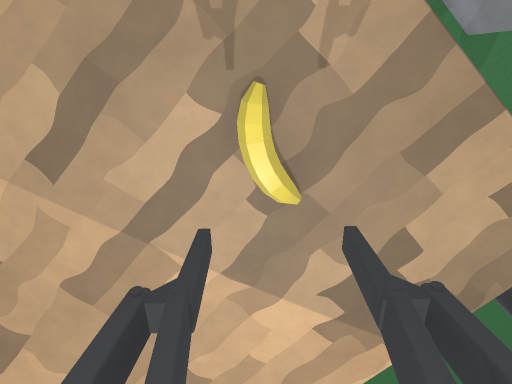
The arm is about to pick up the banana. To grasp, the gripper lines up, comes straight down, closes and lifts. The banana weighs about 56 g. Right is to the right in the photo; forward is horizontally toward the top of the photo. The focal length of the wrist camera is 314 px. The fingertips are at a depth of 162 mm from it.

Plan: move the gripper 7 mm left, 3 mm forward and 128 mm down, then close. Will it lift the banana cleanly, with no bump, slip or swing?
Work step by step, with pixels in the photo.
Open fingertips: [221, 160] and [297, 159]
Their height above the table: 30 mm
Way in: clear.
Between the pads: nothing. They close 3 mm short of it.
Answer: No.
